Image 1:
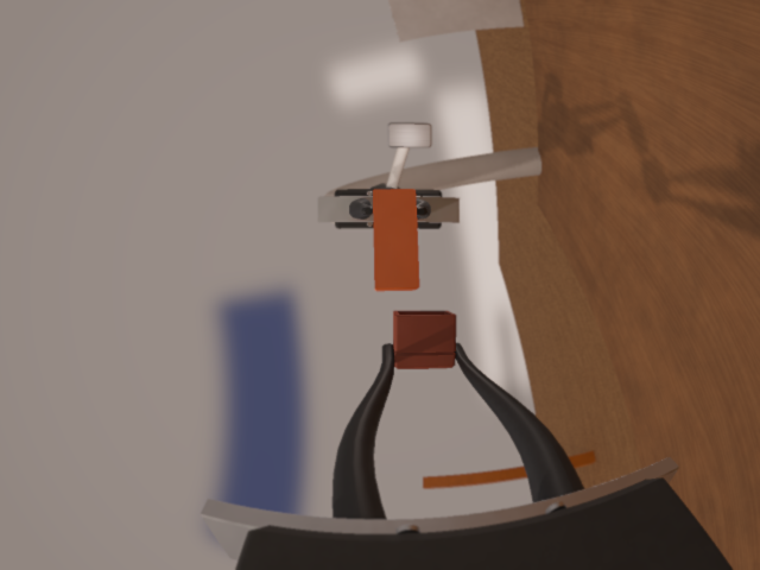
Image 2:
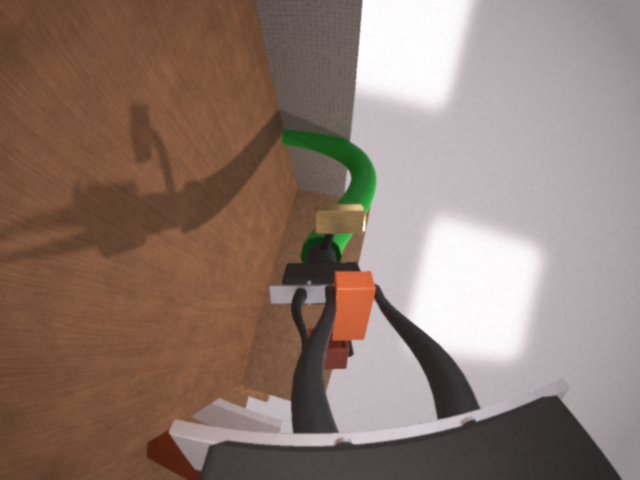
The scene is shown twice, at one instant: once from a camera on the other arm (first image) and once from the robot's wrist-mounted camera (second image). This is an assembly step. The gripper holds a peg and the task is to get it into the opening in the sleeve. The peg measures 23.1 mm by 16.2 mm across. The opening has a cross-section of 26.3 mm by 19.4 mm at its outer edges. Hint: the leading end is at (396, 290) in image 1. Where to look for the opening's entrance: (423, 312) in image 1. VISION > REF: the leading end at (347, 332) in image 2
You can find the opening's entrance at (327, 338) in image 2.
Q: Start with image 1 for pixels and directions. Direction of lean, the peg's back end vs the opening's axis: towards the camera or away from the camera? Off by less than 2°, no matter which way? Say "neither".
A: away
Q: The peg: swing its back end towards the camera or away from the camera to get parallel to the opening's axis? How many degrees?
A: towards, 5°
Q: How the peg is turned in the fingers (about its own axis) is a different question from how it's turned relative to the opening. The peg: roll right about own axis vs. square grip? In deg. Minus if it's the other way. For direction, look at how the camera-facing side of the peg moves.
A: 0
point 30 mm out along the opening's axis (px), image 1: (423, 255)
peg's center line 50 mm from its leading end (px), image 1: (393, 200)
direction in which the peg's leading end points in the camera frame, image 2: [-0.02, 0.82, 0.57]
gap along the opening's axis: 1.17 cm
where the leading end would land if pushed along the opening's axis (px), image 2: (346, 341)
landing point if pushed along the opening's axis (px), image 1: (396, 312)
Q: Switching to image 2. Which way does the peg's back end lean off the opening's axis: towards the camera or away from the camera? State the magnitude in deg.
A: towards, 5°
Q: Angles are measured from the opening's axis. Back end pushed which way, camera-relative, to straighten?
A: Away from the camera.
